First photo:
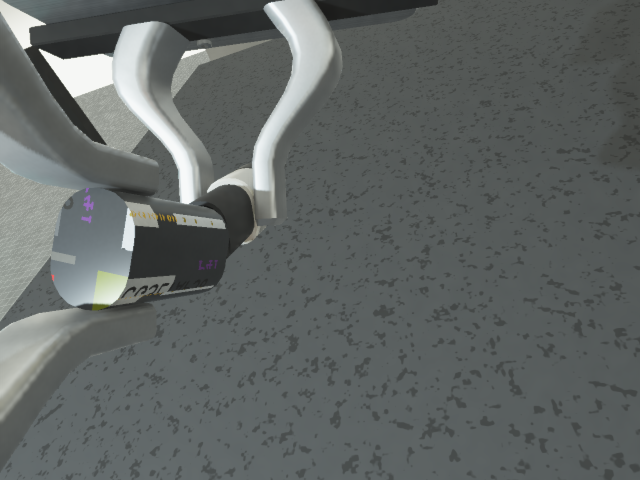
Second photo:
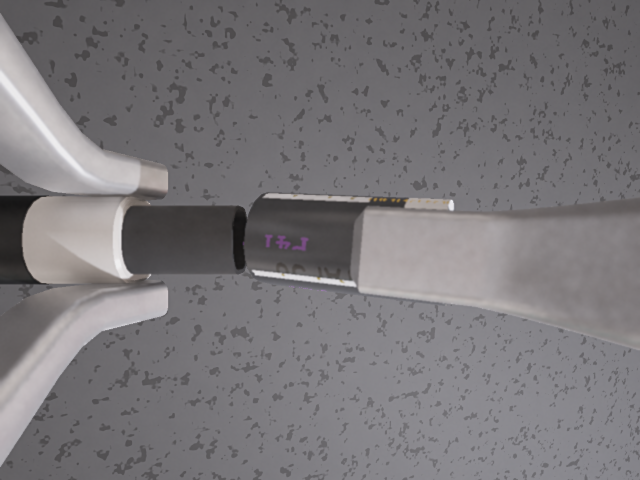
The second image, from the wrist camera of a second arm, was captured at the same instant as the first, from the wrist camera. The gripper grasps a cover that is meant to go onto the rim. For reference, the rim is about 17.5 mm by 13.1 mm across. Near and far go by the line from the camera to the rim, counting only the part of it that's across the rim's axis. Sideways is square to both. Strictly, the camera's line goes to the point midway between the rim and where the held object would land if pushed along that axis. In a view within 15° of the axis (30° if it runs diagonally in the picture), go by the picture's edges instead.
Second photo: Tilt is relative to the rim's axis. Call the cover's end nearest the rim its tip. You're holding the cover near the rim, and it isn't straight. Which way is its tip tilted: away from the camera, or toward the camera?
away

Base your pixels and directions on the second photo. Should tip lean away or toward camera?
toward

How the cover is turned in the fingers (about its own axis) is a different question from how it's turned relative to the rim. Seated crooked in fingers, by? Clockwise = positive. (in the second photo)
+9.2°

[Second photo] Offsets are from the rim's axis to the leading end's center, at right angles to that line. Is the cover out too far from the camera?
Yes

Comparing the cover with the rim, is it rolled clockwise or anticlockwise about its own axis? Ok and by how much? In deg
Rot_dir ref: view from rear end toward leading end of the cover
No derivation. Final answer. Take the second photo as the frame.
Clockwise, 10.9°

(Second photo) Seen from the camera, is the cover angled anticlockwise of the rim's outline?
No

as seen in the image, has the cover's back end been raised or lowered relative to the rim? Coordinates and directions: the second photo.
it's been lowered.

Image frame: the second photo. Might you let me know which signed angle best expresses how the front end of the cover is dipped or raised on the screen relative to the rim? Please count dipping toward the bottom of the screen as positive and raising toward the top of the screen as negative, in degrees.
-4.2°

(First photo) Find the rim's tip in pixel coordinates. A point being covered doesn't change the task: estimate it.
(204, 234)

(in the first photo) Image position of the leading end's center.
(196, 249)

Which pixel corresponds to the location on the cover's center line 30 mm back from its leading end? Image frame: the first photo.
(109, 248)

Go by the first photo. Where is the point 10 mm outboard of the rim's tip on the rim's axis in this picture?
(187, 247)

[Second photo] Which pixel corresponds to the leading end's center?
(271, 239)

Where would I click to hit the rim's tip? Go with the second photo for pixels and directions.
(240, 239)

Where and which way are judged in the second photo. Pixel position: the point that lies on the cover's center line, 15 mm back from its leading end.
(342, 245)

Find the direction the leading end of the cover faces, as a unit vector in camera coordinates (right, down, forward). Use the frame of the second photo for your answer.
[-0.93, -0.07, 0.37]

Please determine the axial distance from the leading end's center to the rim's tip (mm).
5.8 mm

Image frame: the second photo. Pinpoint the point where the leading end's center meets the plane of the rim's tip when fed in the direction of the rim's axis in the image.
(242, 239)

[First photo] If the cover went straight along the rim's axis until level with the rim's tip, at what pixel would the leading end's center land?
(206, 241)
